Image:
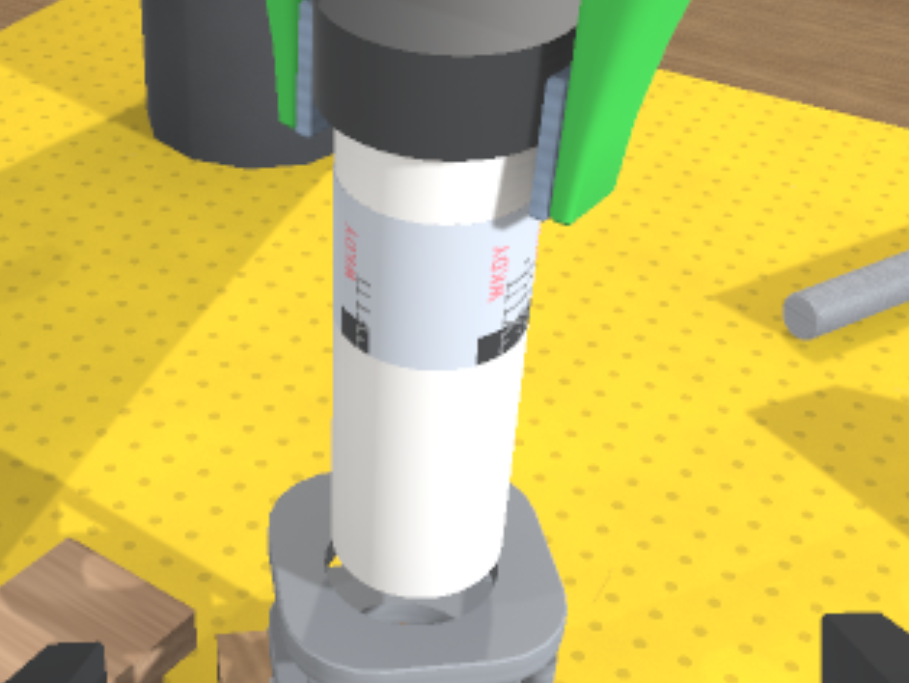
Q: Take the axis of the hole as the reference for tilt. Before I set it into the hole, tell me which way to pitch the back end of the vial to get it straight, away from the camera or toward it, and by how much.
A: Away from the camera by 4°
